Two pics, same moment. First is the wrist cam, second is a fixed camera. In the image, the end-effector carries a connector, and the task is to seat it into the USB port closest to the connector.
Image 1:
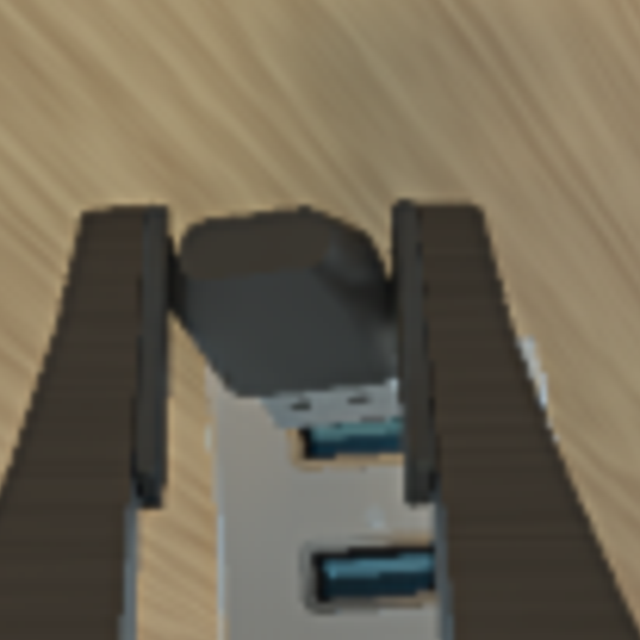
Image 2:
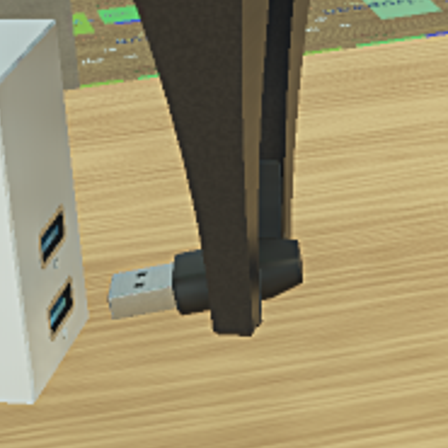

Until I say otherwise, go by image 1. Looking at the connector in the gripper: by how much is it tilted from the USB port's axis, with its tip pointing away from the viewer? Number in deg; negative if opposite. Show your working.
Tip at (341, 400)
30 mm back along its center line: (267, 267)
If it were straight, that would be at (348, 208)
The difference has a component of 56.0 px toward the viewer
At about 10.57 px/mm, that's 56.0 / 10.57 = 5.3 mm
Its tail end leans asin(5.3 / 30) = 10° that way, so its tip points away from the viewer
Answer: 10

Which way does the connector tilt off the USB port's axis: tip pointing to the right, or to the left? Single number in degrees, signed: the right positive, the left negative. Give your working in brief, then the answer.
Tip at (341, 400)
30 mm back along its center line: (267, 267)
If it were straight, that would be at (348, 208)
The difference has a component of 76.7 px to the left
At about 12.86 px/mm, that's 76.7 / 12.86 = 6.0 mm
Its tail end leans asin(6.0 / 30) = 12° that way, so its tip points to the right
Answer: 12

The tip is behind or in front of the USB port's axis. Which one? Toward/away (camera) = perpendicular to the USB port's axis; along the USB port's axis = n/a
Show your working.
Image 1: tip at (341, 400), USB port at (364, 433)
Image 2: tip at (112, 297), USB port at (61, 308)
Let g be the gap along the axis, d the offset away from image 1's camera, and s the offset to the right in image 1
s ≈ -2.3 mm
In image 1 it looks 2.8 mm out along the axis: 0.48 g + 0.88 d + 0.01 s = 2.8
In image 2 it looks 9.2 mm out along the axis: 0.95 g + 0.1 d - 0.3 s = 9.2
Solving: g = 9.1 mm, d = -1.8 mm
Answer: In front

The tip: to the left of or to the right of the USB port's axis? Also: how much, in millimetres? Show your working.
Tip at (341, 400), USB port at (364, 433)
Gap along the axis ≈ 9.2 mm
Pushed straight in, it lands at (339, 448)
Its miss has a component of 24.0 px to the left
Scale that way ≈ 10.4 px/mm
Offset = 24.0 / 10.4 = 2.3 mm
Answer: 2.3 mm left

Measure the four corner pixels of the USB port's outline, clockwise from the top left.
(297, 414), (424, 405), (431, 451), (302, 460)

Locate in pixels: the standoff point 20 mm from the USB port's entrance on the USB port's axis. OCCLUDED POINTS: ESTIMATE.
(370, 321)

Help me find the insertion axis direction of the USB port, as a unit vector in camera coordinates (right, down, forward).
[0.02, 0.64, 0.77]

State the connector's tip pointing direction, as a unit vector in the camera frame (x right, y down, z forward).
[0.23, 0.49, 0.84]

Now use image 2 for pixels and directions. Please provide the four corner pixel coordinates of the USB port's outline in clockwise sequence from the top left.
(69, 280), (72, 305), (52, 336), (49, 311)

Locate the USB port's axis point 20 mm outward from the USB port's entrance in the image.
(167, 313)

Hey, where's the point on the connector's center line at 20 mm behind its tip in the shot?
(220, 276)

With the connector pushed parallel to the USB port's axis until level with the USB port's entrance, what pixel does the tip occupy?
(64, 294)

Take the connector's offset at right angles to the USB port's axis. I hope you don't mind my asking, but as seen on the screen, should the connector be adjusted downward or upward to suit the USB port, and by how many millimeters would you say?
Downward, 2.4 mm

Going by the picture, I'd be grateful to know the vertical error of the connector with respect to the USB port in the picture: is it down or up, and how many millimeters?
Up, 2.4 mm
